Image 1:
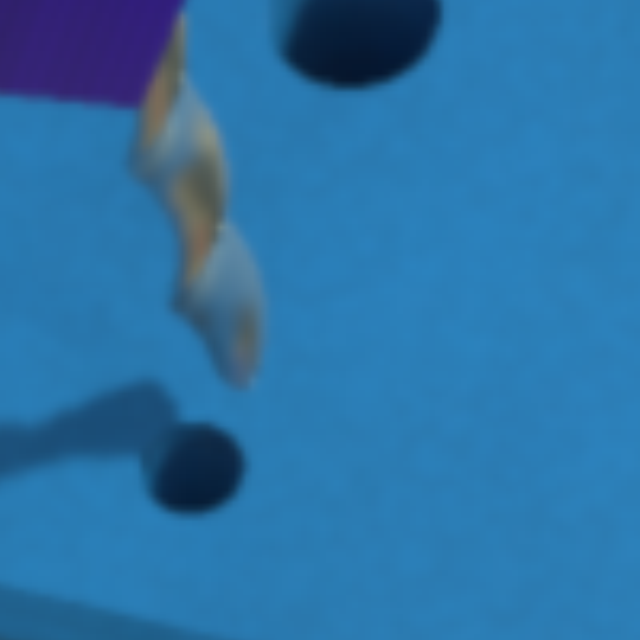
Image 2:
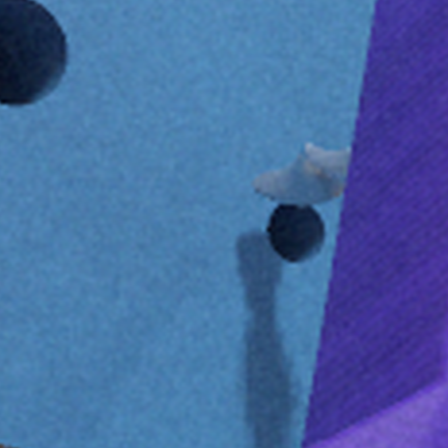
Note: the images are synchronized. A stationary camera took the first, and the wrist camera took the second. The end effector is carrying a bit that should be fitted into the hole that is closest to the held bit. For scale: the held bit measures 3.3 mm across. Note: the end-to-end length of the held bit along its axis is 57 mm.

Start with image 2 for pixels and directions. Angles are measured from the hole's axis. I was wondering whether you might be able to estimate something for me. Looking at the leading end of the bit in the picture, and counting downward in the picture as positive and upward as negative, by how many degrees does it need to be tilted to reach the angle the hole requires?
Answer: +3°

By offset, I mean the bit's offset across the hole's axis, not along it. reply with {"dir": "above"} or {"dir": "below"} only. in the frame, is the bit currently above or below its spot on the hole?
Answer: {"dir": "above"}

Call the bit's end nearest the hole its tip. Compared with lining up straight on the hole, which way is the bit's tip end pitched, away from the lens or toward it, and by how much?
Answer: Away from the lens, 4°

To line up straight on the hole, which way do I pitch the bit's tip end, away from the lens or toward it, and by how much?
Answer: Toward the lens, 4°

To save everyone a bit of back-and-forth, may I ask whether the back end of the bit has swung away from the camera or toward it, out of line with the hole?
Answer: Toward

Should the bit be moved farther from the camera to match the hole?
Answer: Yes

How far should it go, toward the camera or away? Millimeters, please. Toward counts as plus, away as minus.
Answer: -1 mm
